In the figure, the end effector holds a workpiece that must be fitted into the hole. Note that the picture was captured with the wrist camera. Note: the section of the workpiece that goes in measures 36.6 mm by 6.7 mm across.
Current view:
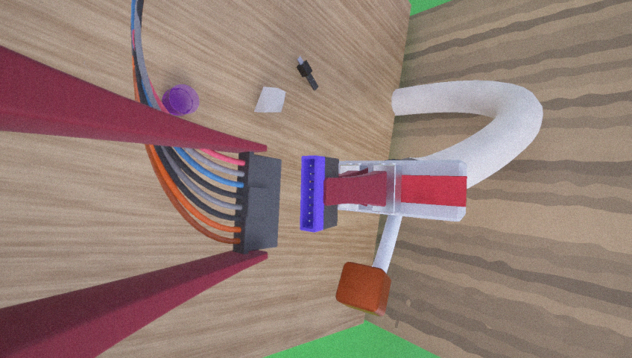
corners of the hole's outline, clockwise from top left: (303, 158), (314, 158), (313, 229), (302, 227)
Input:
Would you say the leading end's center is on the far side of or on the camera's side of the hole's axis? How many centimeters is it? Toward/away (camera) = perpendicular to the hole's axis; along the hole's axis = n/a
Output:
0.4 cm to the camera's side
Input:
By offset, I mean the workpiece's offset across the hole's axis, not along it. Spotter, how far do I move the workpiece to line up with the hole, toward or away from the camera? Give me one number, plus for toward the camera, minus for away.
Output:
-4 mm
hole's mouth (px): (308, 193)
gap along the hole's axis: 3.1 cm
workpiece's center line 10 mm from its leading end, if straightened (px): (257, 204)
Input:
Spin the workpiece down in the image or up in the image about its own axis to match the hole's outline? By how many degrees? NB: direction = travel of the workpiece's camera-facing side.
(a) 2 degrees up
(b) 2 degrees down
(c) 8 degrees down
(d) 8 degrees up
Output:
b
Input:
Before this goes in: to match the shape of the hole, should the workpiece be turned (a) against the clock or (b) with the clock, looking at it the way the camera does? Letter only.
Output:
b
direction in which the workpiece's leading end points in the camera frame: [0.65, 0.08, 0.76]
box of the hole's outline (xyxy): [302, 158, 314, 229]
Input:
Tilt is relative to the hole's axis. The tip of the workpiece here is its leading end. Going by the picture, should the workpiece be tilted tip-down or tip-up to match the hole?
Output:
tip-up
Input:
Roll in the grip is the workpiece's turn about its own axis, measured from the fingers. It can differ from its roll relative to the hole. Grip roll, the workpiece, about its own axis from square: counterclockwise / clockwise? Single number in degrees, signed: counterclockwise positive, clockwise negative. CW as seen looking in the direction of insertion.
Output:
0
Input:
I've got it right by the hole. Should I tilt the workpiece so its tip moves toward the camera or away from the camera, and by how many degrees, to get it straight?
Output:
Tip away from the camera, 7°
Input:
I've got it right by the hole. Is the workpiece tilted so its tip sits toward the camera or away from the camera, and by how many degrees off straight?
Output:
Tip toward the camera, 7°
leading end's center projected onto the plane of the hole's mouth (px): (314, 198)
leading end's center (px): (274, 202)
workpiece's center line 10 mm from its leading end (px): (255, 202)
